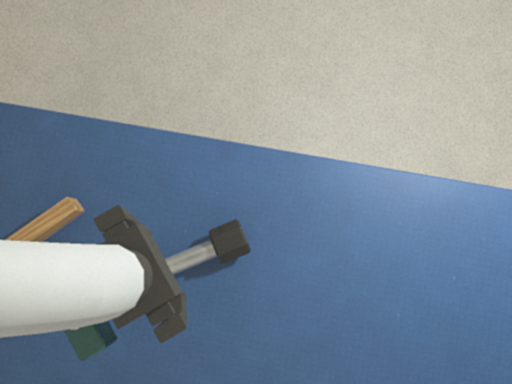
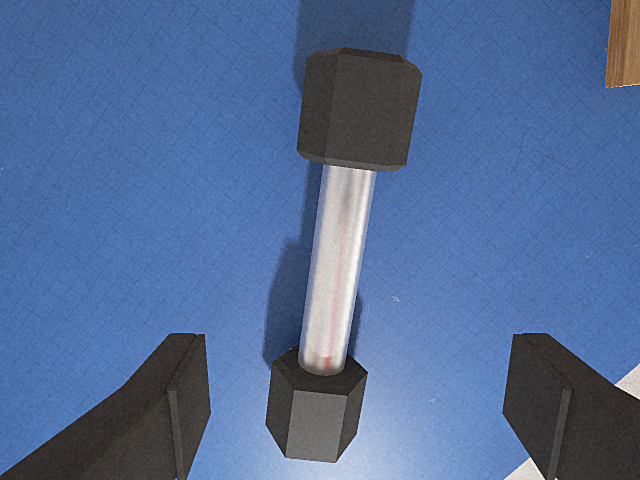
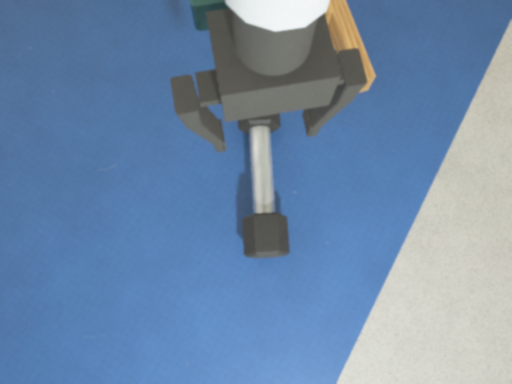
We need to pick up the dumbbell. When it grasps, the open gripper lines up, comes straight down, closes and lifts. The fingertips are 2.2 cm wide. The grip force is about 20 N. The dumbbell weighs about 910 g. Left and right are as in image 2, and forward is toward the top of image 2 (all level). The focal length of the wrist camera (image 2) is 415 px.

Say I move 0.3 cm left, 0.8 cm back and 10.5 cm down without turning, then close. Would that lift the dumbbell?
Yes
